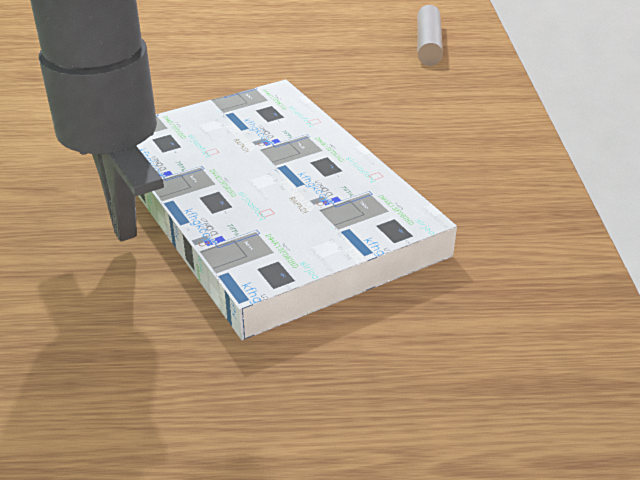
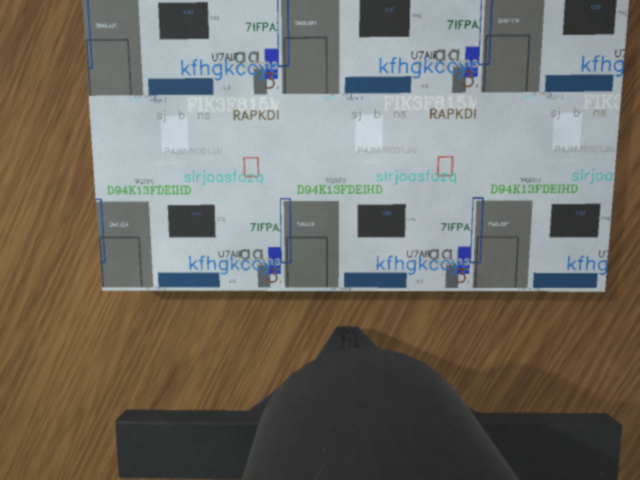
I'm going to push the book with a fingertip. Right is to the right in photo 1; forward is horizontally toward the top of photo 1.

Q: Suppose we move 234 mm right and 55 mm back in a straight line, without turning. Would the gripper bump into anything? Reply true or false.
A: true
